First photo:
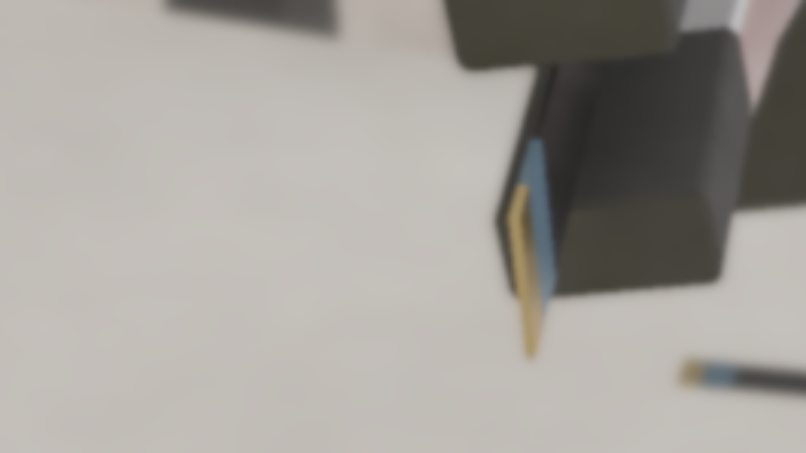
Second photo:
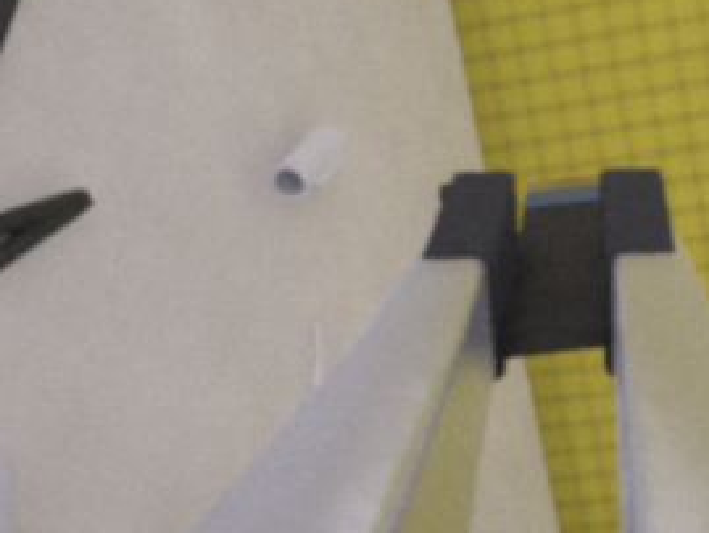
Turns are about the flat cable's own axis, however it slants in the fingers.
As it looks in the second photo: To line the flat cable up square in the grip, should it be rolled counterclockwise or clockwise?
clockwise
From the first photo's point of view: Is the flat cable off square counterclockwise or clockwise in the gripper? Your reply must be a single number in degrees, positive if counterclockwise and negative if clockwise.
-6
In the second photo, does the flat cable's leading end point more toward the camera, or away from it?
away
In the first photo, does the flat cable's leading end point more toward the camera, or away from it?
toward
